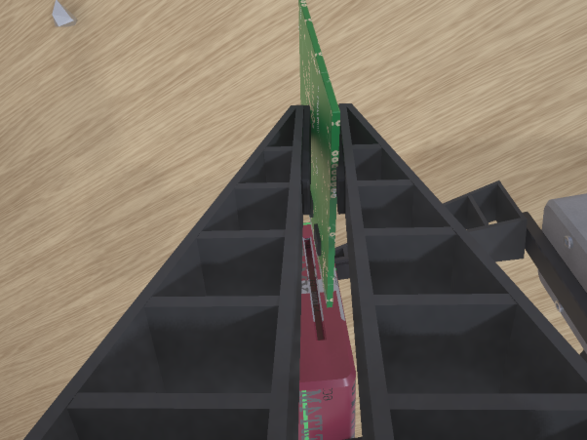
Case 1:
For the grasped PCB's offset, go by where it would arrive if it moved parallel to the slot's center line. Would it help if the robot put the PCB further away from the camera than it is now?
Yes
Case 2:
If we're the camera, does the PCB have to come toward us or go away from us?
away from us
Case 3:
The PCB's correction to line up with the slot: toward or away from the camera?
Away
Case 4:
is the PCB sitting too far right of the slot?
yes
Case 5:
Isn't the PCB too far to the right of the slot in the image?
Yes
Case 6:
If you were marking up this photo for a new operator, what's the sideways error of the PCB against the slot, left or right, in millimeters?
Right, 1.4 mm
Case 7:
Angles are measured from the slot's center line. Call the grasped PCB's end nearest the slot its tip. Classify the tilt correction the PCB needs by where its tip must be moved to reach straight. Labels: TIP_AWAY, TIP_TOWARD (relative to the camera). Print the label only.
TIP_TOWARD
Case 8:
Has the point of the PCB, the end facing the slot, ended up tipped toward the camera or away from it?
Away from it
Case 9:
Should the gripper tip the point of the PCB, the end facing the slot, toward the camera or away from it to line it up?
Toward the camera
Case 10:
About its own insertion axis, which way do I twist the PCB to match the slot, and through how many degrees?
Clockwise, through 2.7 degrees.
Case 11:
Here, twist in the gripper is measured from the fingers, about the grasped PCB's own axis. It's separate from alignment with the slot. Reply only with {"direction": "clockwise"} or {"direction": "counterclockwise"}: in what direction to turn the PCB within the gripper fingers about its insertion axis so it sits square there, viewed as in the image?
{"direction": "clockwise"}
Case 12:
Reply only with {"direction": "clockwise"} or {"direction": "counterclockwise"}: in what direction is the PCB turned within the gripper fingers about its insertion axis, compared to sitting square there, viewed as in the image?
{"direction": "counterclockwise"}
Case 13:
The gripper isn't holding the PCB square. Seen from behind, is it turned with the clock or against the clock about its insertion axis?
It's turned against the clock.
